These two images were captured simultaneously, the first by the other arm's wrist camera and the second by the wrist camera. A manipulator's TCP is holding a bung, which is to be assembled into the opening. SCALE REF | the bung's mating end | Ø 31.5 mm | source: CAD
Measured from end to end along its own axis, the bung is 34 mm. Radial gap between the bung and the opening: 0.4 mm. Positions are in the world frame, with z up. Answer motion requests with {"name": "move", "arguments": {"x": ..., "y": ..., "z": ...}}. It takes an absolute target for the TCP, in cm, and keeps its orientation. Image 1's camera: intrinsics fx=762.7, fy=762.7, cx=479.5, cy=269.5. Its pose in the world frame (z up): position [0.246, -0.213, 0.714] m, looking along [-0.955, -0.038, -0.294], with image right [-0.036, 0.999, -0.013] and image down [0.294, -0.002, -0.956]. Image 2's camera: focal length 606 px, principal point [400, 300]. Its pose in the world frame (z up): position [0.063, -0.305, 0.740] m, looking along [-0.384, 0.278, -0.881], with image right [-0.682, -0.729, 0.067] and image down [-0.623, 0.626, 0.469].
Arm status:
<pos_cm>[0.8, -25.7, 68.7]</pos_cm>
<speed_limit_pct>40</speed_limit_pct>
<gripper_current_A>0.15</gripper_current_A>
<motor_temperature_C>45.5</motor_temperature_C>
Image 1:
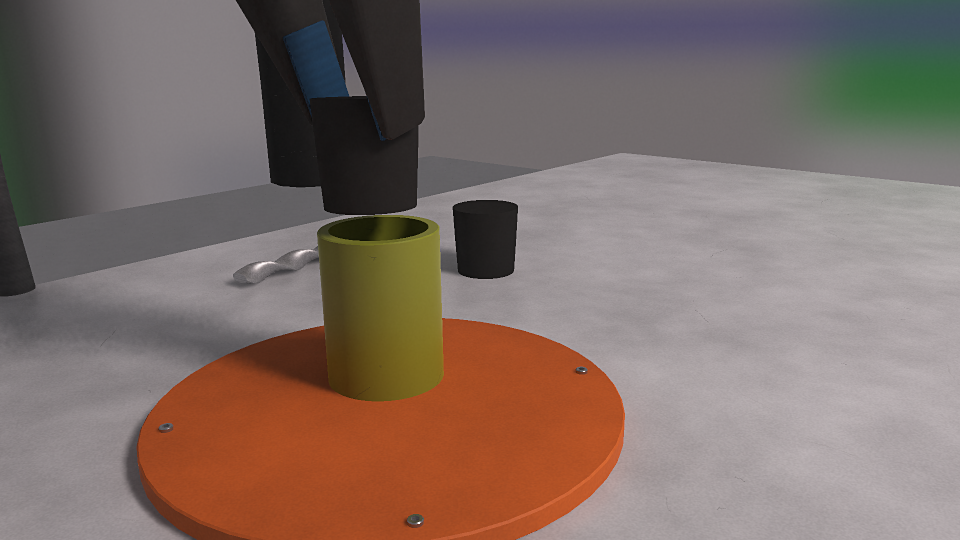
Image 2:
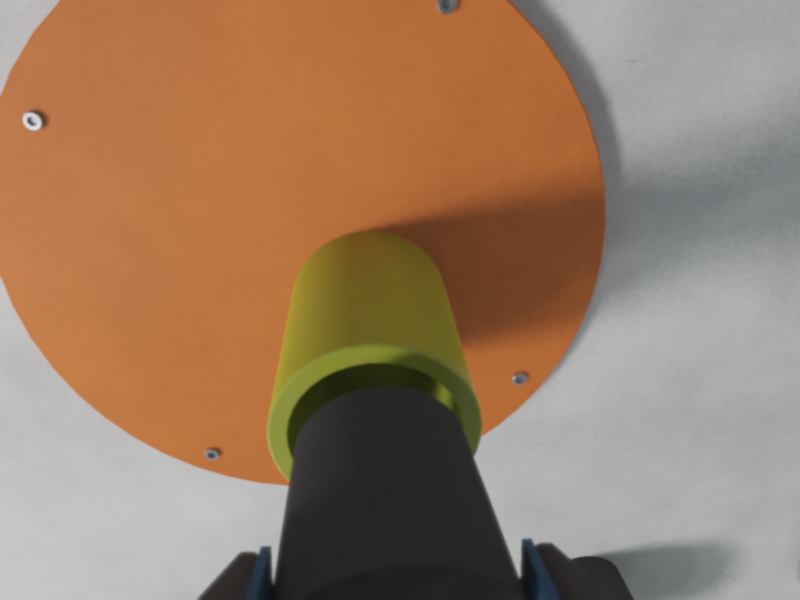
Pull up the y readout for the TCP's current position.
-25.7

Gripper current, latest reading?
0.15 A
